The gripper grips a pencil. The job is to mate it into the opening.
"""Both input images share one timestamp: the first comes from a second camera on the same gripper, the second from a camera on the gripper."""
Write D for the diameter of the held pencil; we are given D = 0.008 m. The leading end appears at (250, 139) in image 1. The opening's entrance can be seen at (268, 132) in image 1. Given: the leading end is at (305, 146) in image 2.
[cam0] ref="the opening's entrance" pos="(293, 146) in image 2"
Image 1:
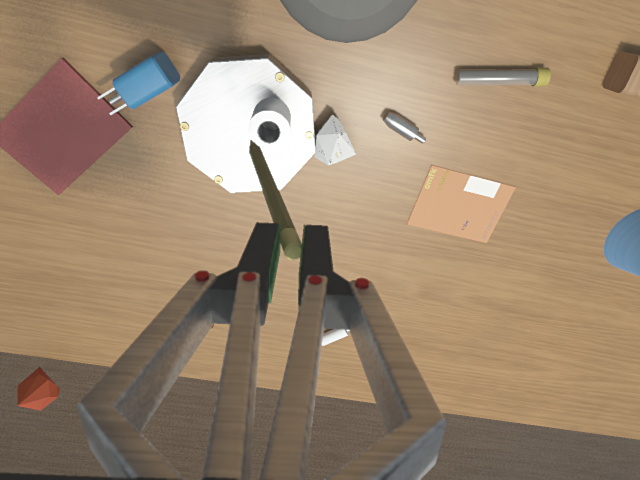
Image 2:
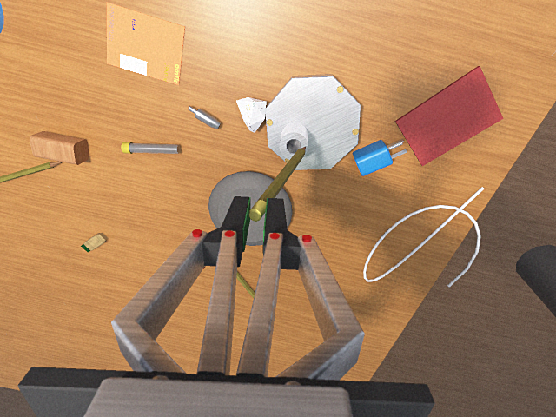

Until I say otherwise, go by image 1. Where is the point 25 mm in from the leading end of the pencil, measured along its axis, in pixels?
(255, 152)
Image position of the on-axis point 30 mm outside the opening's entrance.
(266, 146)
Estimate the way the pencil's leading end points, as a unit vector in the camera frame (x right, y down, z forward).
[-0.25, -0.50, 0.83]
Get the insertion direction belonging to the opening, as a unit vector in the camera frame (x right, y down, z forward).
[-0.04, -0.50, 0.87]
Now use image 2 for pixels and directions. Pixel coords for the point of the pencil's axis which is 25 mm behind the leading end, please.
(299, 154)
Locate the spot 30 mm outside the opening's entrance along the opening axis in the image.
(292, 156)
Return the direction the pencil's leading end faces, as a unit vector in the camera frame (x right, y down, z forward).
[0.28, -0.45, 0.85]
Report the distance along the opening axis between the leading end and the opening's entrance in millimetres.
7 mm
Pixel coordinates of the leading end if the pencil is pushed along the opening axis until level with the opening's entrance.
(305, 144)
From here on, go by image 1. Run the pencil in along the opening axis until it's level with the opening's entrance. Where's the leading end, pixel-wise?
(251, 136)
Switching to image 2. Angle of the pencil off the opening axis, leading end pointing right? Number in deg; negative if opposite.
12
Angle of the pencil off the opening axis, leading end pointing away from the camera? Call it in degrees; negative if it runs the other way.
1
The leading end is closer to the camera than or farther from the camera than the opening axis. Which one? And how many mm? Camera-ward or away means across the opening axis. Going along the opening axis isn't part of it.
3 mm closer
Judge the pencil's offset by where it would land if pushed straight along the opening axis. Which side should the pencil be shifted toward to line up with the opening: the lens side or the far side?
the far side
